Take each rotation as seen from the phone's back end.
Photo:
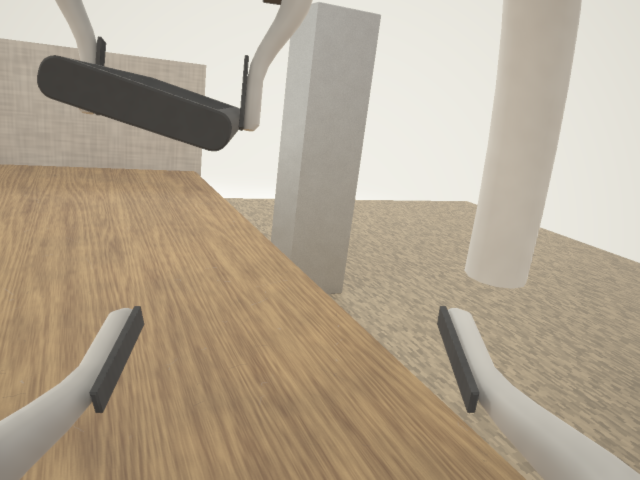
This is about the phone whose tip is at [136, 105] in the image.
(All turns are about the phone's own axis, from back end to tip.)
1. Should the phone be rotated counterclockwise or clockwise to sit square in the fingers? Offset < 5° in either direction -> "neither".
Clockwise
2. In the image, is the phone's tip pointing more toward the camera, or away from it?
Toward
